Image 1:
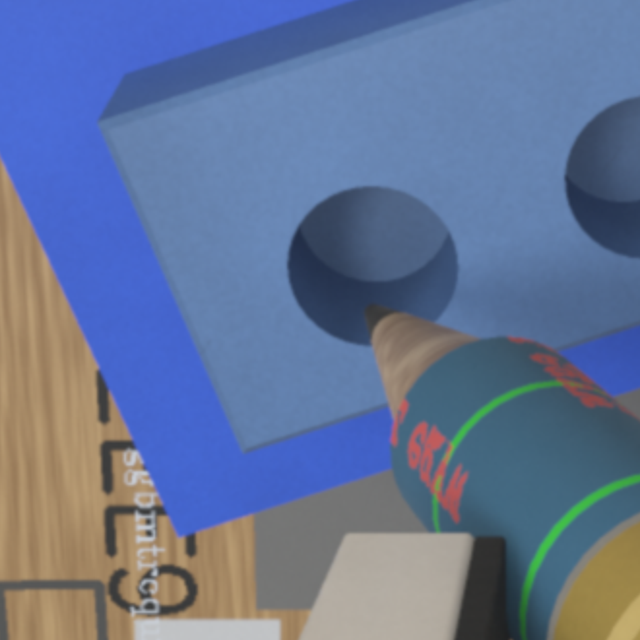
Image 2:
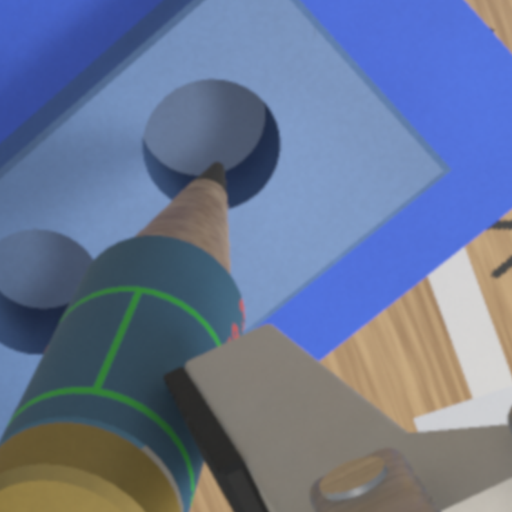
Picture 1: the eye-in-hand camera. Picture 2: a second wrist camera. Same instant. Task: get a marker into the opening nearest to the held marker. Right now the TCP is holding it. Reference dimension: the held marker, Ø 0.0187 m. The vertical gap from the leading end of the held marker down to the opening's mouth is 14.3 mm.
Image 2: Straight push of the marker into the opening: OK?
No. Swing the marker's rear end 12° right and 10° up in the image, pivoting on its leading end. Then guide it straight in.

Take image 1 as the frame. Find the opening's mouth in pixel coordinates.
(373, 267)

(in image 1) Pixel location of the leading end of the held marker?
(372, 312)

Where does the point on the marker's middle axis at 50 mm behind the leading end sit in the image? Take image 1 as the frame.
(526, 472)

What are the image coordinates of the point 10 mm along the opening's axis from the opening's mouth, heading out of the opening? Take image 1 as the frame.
(372, 297)

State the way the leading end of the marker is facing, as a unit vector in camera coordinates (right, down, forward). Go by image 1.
[-0.40, -0.31, 0.86]

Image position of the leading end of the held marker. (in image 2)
(217, 168)

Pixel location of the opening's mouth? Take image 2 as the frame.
(211, 145)

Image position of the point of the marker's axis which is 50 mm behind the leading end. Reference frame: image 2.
(146, 345)

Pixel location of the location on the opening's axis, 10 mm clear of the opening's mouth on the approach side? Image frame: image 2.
(215, 161)

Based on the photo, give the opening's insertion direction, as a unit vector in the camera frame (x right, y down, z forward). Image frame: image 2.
[0.11, -0.23, 0.97]

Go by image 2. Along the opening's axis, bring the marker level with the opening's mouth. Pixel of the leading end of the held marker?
(210, 145)

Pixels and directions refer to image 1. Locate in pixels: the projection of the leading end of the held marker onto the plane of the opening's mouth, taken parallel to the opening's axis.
(373, 268)
